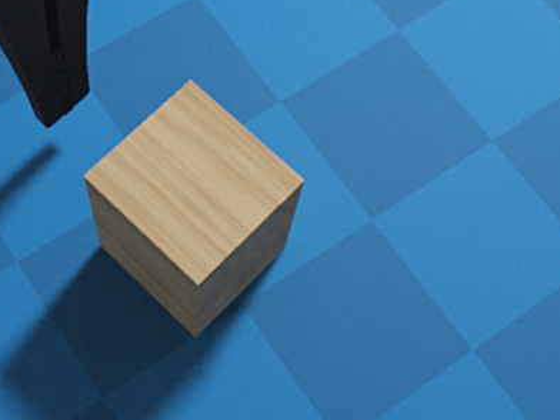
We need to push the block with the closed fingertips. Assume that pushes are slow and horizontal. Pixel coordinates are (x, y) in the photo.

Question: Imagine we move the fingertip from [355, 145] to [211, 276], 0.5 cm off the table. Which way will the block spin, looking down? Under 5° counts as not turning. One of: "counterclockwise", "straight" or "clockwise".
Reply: clockwise
